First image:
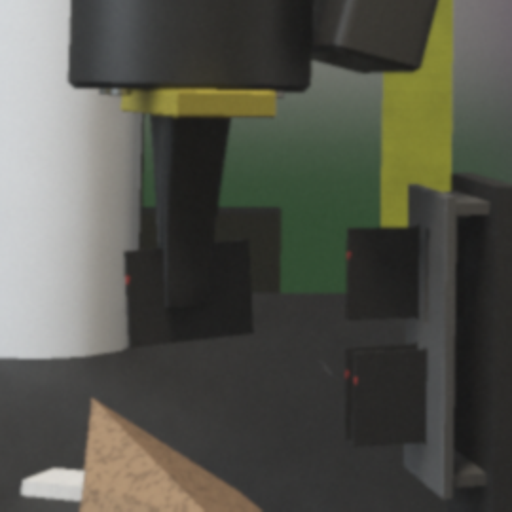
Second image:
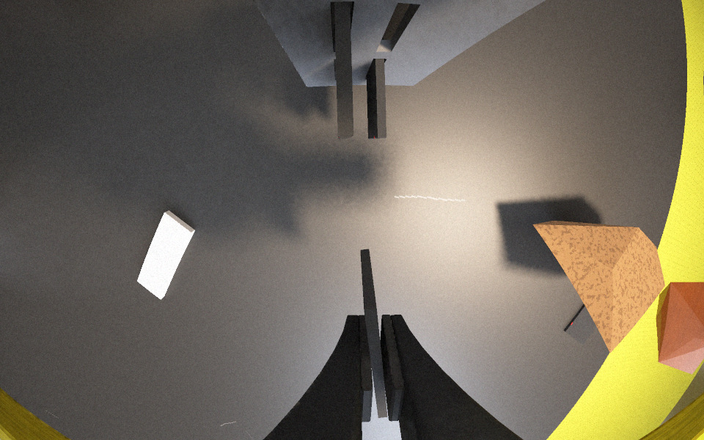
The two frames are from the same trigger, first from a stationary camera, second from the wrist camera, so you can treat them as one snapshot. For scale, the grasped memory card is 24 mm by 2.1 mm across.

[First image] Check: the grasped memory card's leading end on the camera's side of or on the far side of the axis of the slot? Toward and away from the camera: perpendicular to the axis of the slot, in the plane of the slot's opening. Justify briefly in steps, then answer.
The first image: leading end at (250, 286), slot at (426, 276)
The second image: leading end at (366, 273), slot at (393, 32)
Let g be the gap along the axis, d the offset away from the first image's camera, and s the offset downward in the first image
s ≈ 1.0 mm
In the first image it looks 45.3 mm out along the axis: 0.96 g + 0.26 d = 45.3
In the second image it looks -5.8 mm across the axis (right is positive): -1.0 d - 0.05 s = -5.8
Solving: g = 45.6 mm, d = 5.8 mm
Final answer: Far side
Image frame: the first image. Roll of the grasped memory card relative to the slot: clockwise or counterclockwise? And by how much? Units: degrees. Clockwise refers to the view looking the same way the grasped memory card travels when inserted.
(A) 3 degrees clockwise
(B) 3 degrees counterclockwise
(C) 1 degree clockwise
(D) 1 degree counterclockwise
B
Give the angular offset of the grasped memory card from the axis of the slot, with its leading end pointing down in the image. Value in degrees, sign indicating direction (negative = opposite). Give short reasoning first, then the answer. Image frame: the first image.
Leading end at (250, 286)
30 mm back along its center line: (134, 298)
If it were straight, that would be at (132, 290)
The difference has a component of 8.3 px down in the image
At about 4.03 px/mm, that's 8.3 / 4.03 = 2.1 mm
Its tail end leans asin(2.1 / 30) = 4° that way, so its leading end points up in the image
Final answer: -4
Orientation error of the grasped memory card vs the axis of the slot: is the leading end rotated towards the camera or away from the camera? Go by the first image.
Away
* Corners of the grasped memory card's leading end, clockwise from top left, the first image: (246, 239), (249, 239), (254, 333), (251, 332)
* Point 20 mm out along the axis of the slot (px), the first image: (352, 278)
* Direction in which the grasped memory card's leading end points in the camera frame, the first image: [0.90, -0.03, 0.43]
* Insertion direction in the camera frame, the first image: [0.94, 0.02, 0.33]
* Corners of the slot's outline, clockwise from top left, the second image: (397, 2), (420, 4), (391, 51), (376, 51)
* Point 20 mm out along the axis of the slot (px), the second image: (397, 141)
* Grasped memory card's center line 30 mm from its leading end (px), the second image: (378, 375)
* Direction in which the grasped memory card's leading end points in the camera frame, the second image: [-0.12, -0.94, -0.31]
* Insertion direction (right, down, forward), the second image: [-0.03, -0.97, -0.26]
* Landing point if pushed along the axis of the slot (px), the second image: (361, 35)
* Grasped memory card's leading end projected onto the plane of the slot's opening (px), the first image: (421, 280)
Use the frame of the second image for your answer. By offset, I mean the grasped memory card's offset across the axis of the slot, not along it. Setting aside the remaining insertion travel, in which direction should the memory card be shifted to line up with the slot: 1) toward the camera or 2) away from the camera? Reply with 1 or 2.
1
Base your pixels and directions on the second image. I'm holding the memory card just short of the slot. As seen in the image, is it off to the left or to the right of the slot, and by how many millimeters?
To the left, 5.8 mm
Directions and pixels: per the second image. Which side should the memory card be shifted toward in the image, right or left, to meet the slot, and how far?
Right, 5.8 mm
